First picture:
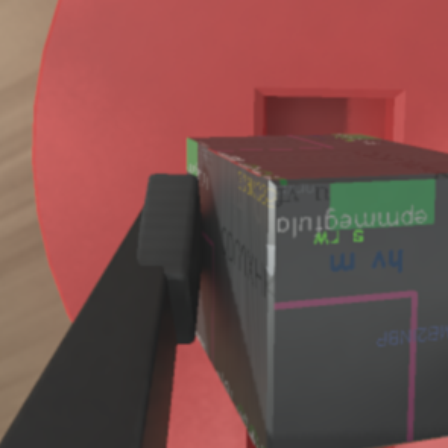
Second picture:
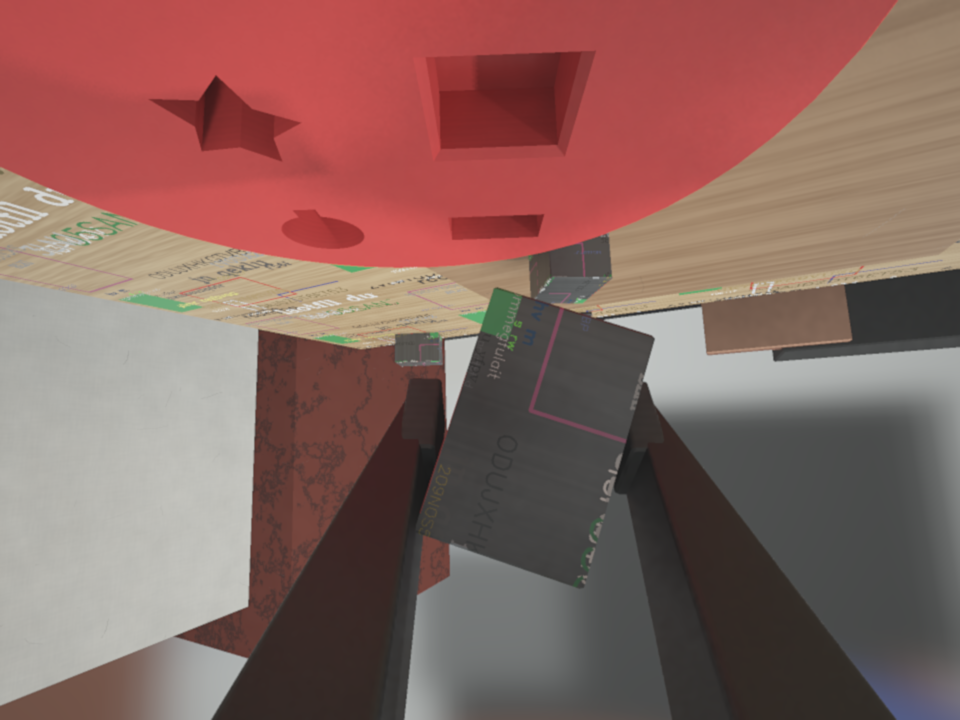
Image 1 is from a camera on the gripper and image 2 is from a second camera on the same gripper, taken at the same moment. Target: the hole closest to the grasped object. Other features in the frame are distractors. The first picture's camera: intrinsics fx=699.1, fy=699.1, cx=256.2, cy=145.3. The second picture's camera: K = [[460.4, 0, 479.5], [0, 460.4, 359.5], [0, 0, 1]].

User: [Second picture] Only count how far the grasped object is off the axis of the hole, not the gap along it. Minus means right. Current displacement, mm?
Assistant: -10.1 mm
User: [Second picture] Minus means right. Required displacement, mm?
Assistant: 10.1 mm
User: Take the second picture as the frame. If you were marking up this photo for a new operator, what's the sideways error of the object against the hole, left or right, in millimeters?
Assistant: Right, 10.1 mm
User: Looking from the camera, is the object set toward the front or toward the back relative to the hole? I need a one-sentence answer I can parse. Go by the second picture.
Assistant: It is set toward the front.
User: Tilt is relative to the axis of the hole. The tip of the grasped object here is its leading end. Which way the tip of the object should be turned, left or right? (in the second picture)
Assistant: It should be turned to the left.
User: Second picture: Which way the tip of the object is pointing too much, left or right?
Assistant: It points too much to the right.
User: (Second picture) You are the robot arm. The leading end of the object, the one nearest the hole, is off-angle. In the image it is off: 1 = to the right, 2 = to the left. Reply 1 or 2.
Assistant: 1
